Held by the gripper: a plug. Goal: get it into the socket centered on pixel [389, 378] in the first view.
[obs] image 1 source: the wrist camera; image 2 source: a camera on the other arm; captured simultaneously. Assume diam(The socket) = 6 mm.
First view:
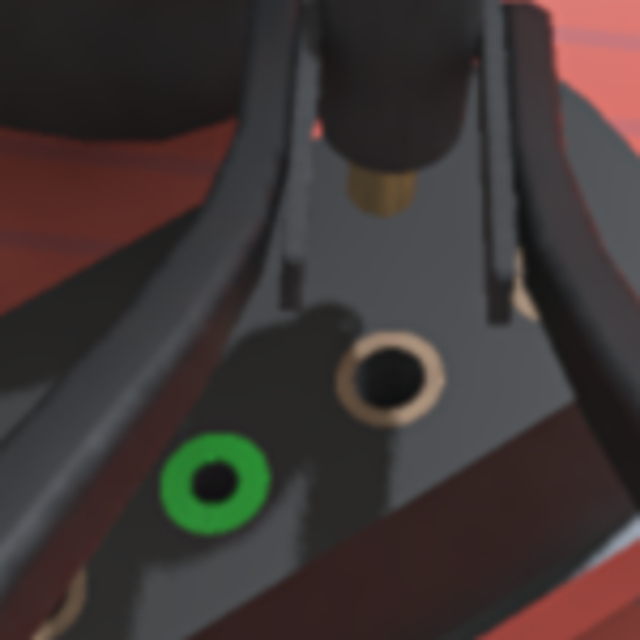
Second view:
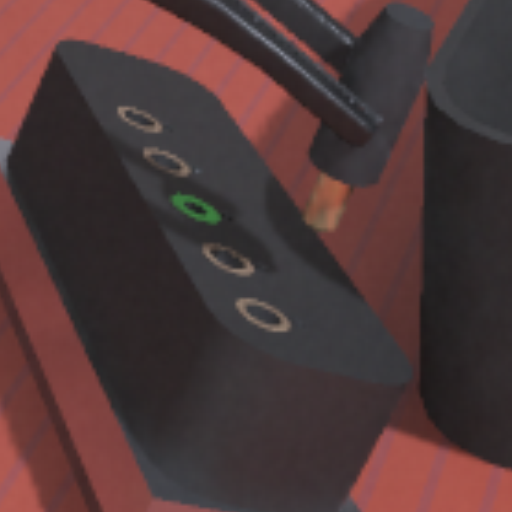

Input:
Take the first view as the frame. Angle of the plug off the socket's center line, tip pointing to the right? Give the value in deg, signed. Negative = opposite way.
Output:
-10

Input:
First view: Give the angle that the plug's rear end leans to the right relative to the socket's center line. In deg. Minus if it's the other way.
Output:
10

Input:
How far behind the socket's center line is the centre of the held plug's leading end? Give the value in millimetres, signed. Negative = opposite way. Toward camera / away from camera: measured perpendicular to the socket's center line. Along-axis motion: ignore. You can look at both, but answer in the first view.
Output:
9.5

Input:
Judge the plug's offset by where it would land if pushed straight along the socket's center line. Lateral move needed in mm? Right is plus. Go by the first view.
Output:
-2.3 mm

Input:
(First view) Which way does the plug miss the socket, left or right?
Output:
right

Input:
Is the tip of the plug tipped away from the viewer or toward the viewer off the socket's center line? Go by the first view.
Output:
away
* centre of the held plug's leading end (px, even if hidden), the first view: x=380, y=193
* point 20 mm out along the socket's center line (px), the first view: x=358, y=235
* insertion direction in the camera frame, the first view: [0.15, 0.67, 0.73]
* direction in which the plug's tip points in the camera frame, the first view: [-0.03, 0.64, 0.77]
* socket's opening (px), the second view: x=227, y=259
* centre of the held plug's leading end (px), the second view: x=317, y=224
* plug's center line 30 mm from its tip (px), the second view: x=392, y=55
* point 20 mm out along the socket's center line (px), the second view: x=282, y=146
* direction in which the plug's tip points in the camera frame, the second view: [-0.31, 0.82, 0.48]
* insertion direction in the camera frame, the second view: [-0.39, 0.86, 0.32]
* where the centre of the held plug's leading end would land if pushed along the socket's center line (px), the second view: x=284, y=289
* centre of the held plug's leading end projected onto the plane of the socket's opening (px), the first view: x=396, y=275

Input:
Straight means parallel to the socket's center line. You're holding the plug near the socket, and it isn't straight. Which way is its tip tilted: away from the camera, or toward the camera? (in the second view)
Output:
away
